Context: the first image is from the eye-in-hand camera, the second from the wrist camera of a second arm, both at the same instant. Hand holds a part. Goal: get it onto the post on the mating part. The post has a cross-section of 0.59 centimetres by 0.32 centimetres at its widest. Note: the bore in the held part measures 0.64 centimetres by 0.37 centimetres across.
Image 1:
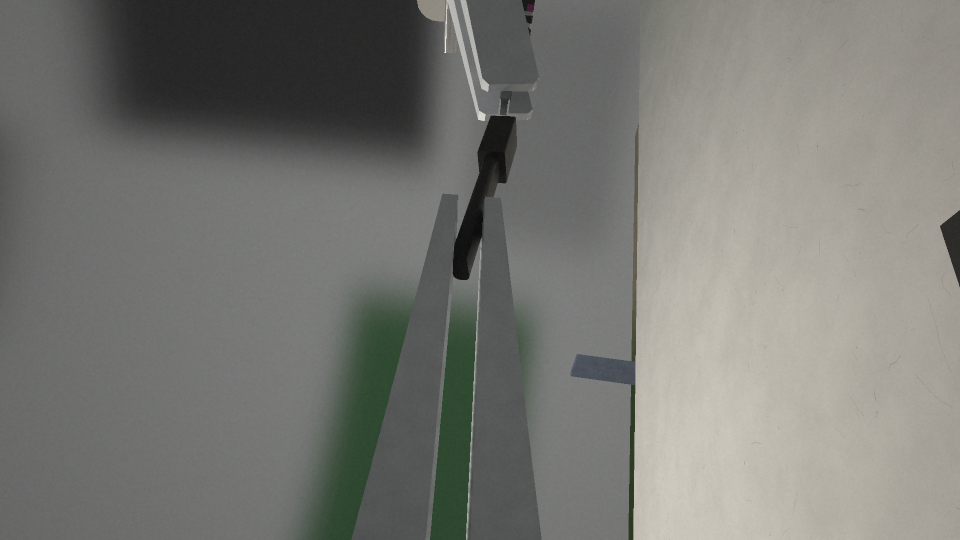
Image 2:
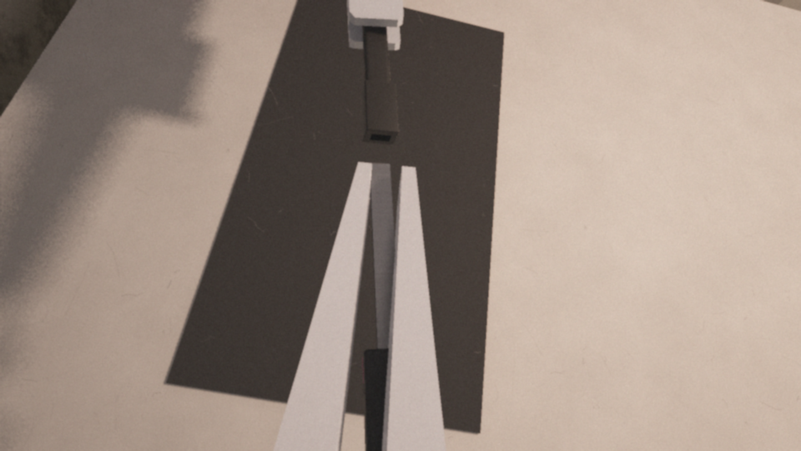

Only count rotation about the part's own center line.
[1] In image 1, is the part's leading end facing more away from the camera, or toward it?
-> Away
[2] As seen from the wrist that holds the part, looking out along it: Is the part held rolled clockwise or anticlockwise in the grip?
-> Anticlockwise
